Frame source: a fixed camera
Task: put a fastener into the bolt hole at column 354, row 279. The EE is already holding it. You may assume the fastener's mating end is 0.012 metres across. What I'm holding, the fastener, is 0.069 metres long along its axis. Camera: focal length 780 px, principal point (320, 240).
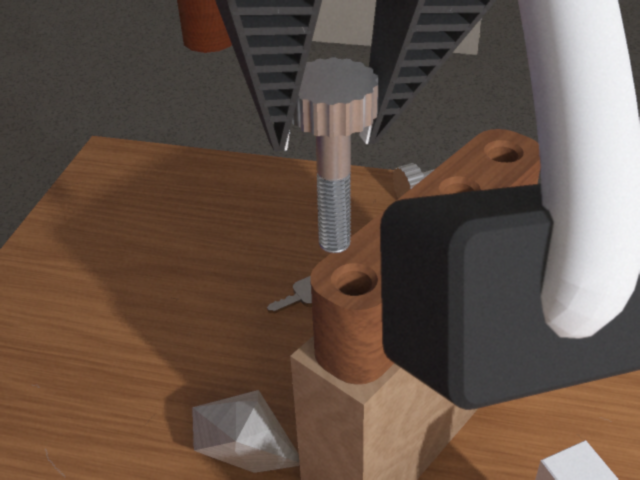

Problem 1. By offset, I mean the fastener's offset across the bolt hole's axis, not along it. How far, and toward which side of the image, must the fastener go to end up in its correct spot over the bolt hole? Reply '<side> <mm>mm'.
right 7.1mm
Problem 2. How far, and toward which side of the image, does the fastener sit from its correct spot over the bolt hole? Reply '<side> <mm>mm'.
left 7.1mm
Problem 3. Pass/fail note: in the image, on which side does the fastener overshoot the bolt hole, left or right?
Left
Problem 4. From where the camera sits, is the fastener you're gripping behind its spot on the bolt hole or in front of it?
Behind
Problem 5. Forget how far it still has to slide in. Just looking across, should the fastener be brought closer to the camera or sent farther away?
closer
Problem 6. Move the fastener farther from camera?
No
